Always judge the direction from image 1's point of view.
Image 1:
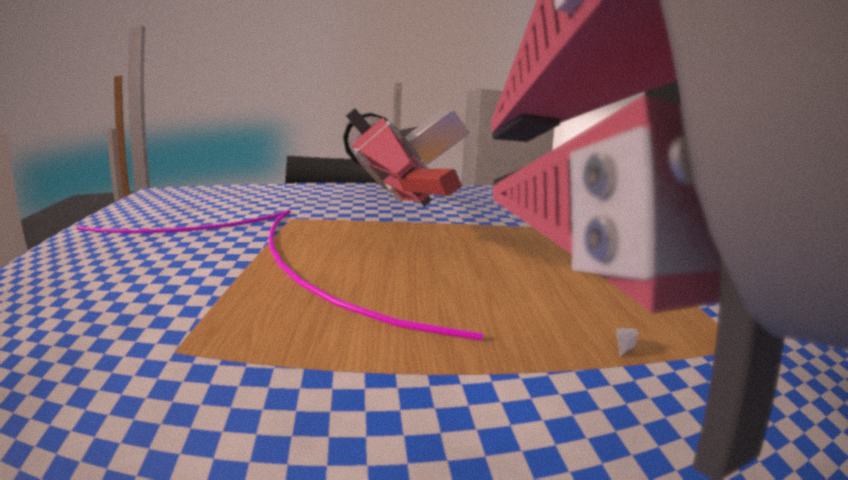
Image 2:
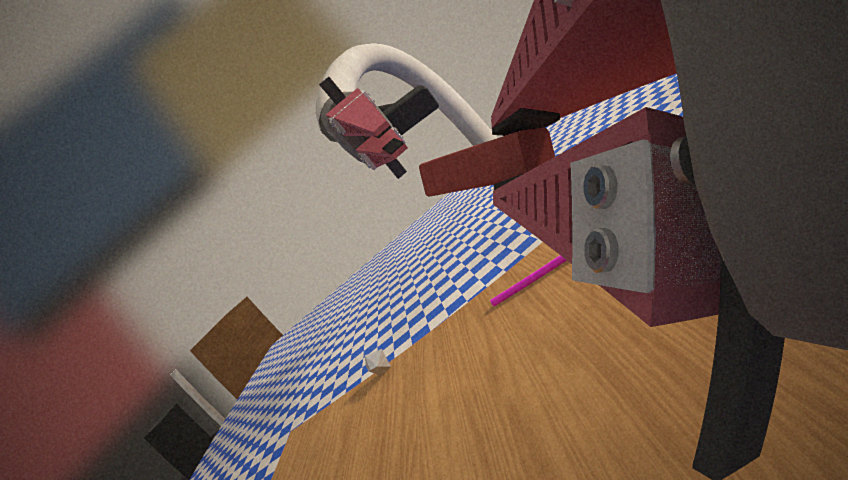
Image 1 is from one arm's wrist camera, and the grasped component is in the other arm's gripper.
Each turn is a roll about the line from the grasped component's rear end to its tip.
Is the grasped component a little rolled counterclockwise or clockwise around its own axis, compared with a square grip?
Clockwise
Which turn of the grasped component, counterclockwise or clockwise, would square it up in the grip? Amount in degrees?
15.6° counterclockwise
